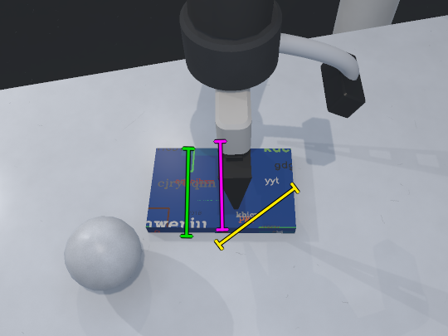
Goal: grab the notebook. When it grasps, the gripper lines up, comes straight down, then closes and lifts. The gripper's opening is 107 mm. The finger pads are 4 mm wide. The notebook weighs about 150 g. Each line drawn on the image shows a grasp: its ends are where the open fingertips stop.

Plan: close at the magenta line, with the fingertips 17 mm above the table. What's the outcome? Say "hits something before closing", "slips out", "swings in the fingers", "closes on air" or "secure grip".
closes on air
